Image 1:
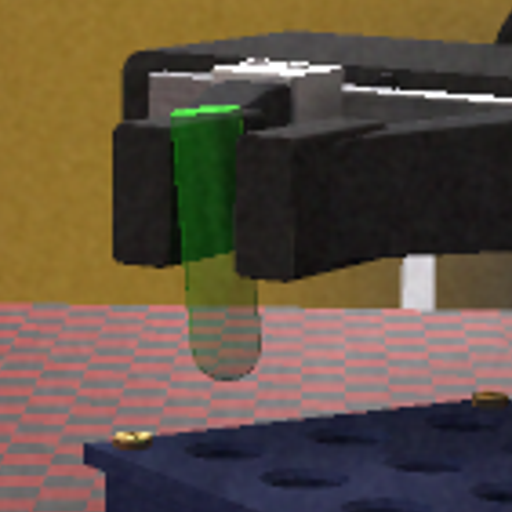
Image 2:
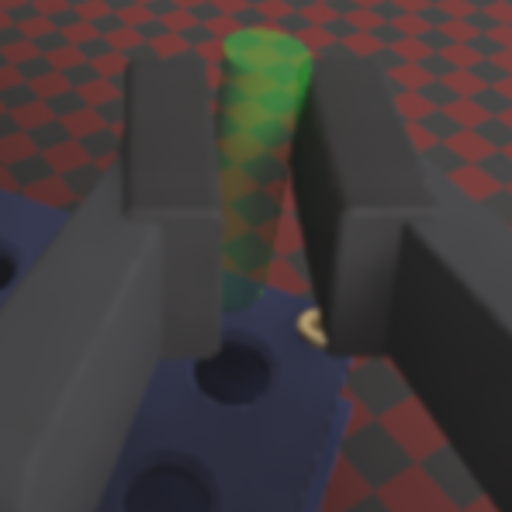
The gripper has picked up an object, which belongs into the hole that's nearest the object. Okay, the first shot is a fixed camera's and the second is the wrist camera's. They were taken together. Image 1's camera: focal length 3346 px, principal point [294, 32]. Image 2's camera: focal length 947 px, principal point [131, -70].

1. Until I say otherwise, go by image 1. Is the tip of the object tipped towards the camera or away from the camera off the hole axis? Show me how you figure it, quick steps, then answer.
If it were straight, the object would be seen about 79° from end-on
It's seen about 81° from end-on
Its top leans 81 - 79 = 2° away from the camera, so its tip points towards the camera
Answer: towards
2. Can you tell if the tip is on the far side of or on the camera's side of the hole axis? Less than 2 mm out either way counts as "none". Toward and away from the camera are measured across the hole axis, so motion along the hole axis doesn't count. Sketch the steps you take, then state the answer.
Image 1: tip at [229, 380], hole at [227, 450]
Image 2: tip at [224, 298], hole at [231, 366]
Let g be the gap along the axis, d the offset away from image 1's camera, and s the offset to the right in image 1
s ≈ 0.1 mm
In image 1 it looks 10.7 mm out along the axis: 0.98 g + 0.21 d = 10.7
In image 2 it looks 8.7 mm out along the axis: 0.63 g - 0.59 d - 0.5 s = 8.7
Solving: g = 11.5 mm, d = -2.6 mm
Answer: camera's side
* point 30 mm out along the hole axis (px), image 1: [230, 257]
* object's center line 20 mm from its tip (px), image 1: [217, 250]
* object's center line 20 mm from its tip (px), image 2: [243, 188]
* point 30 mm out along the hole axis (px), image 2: [239, 208]
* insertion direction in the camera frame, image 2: [0.01, 0.90, 0.44]
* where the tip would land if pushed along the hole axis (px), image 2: [221, 355]
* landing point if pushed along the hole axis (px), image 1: [228, 454]
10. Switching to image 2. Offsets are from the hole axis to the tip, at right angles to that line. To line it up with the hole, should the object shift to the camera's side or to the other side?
the camera's side
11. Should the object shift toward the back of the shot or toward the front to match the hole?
Toward the front
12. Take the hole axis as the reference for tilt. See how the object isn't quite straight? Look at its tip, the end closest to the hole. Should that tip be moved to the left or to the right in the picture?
Right
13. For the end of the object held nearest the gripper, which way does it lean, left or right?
right
